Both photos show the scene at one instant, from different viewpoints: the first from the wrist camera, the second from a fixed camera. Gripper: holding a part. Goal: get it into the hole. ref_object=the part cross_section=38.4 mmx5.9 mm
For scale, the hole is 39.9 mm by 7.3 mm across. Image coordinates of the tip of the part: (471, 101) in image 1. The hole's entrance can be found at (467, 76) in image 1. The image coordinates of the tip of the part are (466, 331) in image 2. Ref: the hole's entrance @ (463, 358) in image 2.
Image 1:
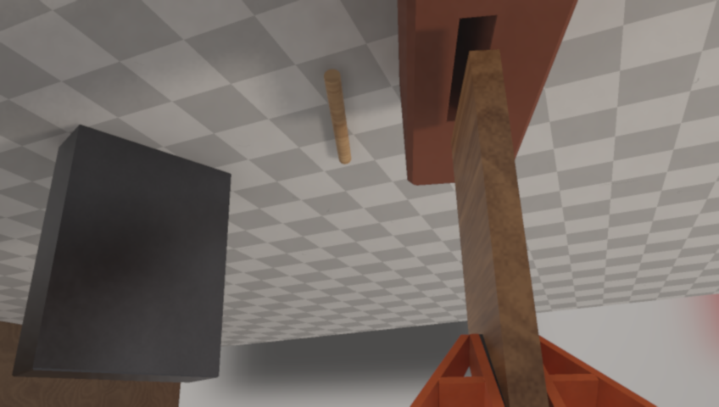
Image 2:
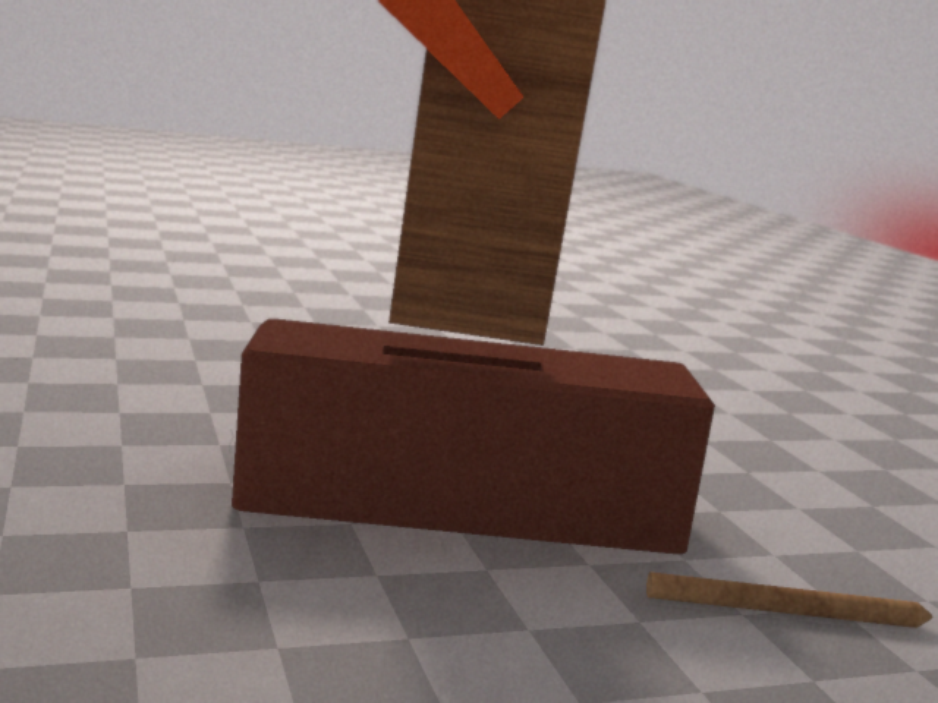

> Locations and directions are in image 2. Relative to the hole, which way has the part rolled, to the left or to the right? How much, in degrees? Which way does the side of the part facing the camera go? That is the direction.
1 degree left

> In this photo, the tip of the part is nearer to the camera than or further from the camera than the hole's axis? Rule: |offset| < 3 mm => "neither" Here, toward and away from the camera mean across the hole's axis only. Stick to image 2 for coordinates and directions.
neither

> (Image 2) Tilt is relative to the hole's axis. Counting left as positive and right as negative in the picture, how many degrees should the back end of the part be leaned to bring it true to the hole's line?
2°

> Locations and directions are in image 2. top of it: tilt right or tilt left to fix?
left

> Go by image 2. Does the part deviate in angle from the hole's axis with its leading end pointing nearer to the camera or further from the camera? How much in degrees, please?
1 degree further

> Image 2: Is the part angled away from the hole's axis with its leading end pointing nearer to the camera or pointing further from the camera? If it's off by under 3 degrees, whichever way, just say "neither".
neither

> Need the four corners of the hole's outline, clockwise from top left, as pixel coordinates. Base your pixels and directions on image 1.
(459, 19), (496, 15), (473, 120), (446, 122)

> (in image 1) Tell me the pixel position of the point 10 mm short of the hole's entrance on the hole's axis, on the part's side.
(472, 113)

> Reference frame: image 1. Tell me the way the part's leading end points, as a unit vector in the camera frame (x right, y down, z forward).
[-0.02, -0.93, 0.36]

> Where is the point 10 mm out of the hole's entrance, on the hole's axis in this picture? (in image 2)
(468, 319)

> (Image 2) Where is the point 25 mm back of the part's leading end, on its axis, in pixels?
(481, 232)

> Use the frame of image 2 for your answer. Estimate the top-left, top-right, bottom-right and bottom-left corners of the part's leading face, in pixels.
(389, 317), (542, 339), (543, 346), (388, 323)

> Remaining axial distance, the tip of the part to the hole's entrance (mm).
6.9 mm

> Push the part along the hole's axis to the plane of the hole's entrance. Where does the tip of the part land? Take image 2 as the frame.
(463, 358)

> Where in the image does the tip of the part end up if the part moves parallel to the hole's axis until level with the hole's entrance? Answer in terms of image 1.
(468, 76)
